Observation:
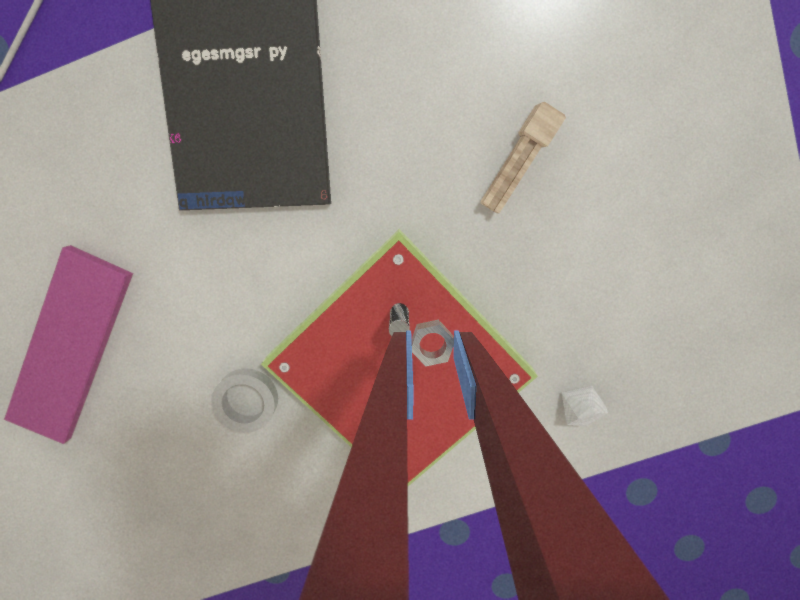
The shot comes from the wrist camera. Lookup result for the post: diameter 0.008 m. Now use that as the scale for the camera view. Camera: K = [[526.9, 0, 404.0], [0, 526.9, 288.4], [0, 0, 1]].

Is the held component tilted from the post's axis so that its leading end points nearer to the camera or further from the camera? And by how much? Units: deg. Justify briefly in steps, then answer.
If it were straight, the held component would be seen about 19° from end-on
It's seen about 18° from end-on
Its tail end leans 19 - 18 = 1° nearer to the camera, so its leading end points further from the camera
=> further, 1°
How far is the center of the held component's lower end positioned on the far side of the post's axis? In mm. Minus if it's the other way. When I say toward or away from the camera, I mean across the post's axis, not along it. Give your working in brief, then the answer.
Leading end at [431, 339], post at [399, 329]
Gap along the axis ≈ 22.2 mm
Pushed straight on, it lands at [428, 320]
Its miss has a component of 7.9 px nearer to the camera
Scale that way ≈ 2.53 px/mm
Offset = 7.9 / 2.53 = 3.1 mm
=> -3.1
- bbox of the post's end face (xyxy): [389, 320, 409, 339]
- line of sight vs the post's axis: 18°
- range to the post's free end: 20.1 cm
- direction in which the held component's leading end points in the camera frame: [-0.02, -0.21, 0.98]
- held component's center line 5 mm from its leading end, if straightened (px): [432, 344]
